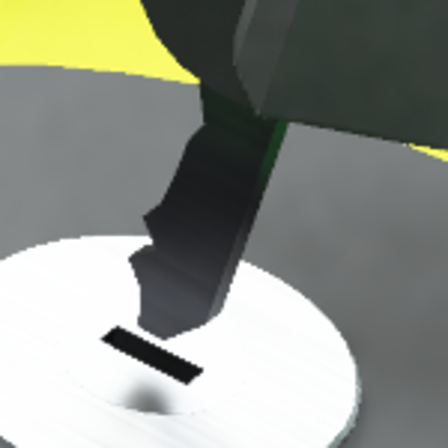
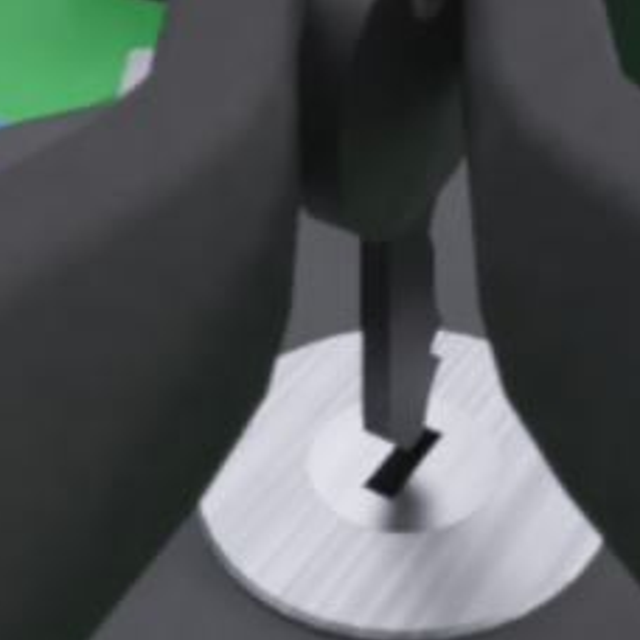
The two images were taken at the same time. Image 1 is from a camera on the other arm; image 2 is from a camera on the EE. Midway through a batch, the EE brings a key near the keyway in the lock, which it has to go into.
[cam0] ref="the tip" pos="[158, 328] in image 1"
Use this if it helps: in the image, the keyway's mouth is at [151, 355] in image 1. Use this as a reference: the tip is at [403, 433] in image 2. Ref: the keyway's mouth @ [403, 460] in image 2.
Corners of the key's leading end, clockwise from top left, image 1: [137, 327], [154, 314], [179, 328], [163, 341]
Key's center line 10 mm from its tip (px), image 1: [197, 213]
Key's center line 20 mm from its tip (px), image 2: [405, 200]
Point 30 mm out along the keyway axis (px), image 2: [407, 76]
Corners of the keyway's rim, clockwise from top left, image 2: [415, 421], [445, 434], [391, 502], [360, 487]
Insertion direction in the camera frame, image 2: [-0.01, 0.87, 0.49]
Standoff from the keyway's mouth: 3 mm
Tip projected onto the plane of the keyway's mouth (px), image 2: [402, 460]
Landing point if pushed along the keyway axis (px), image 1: [152, 356]
